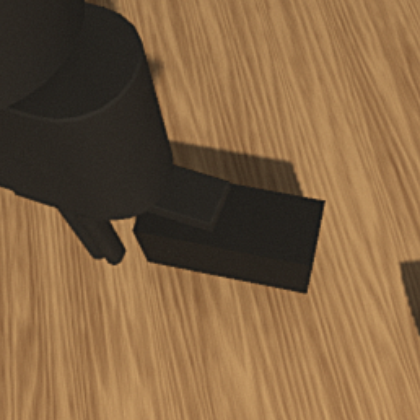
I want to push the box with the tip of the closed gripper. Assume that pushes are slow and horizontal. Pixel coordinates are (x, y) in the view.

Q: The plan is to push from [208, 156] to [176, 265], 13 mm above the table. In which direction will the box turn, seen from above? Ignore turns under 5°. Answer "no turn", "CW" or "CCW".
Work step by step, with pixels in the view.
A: In the view, it goes mostly down.
The center of mass is at [231, 233]. Projected to the push's height, it's at [232, 239].
The push's line passes left of the center of mass.
Pushing down, left of the center of mass, turns it counterclockwise.
Answer: CCW
